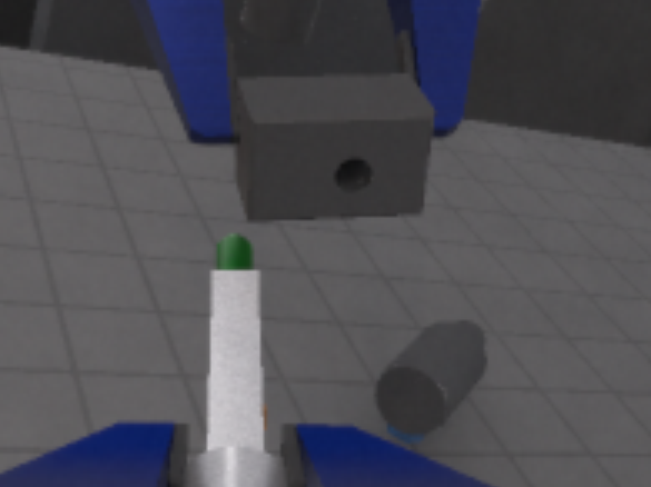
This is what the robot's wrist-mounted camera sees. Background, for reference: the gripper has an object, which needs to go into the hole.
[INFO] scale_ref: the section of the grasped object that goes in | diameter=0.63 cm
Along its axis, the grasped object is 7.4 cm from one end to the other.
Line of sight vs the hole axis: 29°
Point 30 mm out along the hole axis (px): (395,262)
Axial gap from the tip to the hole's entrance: 6.3 mm
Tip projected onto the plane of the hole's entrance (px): (230,224)
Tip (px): (234,242)
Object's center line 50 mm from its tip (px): (234,443)
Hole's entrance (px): (353,176)
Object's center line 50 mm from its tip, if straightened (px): (278,426)

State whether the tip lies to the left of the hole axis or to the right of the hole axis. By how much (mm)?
Left, 23.3 mm

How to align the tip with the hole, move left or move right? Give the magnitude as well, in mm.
Right, 23.3 mm
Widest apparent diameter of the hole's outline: 38 px
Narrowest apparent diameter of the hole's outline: 33 px
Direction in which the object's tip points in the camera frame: [-0.01, -0.58, 0.81]

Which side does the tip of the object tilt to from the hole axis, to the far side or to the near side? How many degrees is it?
Near side, 1°

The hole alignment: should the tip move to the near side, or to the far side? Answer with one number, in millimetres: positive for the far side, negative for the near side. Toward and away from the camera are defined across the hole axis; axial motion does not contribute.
-0.8

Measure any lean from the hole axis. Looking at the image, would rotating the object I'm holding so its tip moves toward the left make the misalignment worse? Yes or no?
No

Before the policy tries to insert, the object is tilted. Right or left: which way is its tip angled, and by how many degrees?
Right, 7 degrees
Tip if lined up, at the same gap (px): (361,192)
